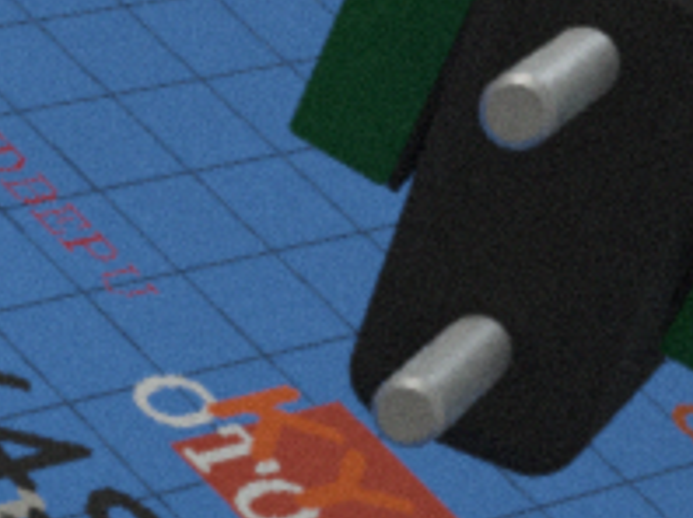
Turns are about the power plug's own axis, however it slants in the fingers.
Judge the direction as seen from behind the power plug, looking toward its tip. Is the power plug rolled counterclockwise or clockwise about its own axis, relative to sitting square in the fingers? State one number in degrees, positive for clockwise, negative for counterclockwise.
10
